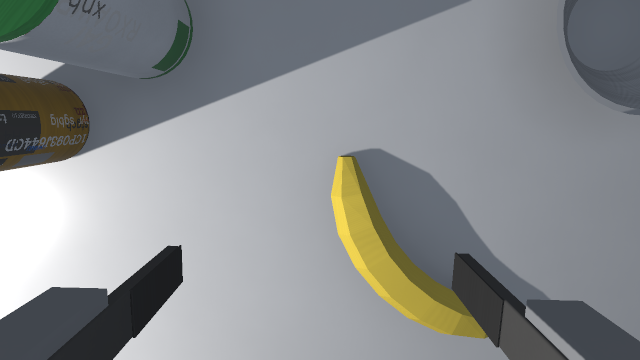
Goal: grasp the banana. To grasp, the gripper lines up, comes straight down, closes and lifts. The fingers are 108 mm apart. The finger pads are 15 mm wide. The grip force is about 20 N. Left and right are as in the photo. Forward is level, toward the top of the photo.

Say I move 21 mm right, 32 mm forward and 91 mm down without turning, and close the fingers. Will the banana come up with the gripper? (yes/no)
no

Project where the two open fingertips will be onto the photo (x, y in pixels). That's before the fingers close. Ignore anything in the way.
(266, 158) and (438, 163)

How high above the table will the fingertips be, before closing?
18 mm

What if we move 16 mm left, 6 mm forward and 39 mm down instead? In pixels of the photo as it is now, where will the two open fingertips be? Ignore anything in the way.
(177, 222) and (393, 228)

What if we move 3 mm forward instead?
(182, 257) and (453, 264)
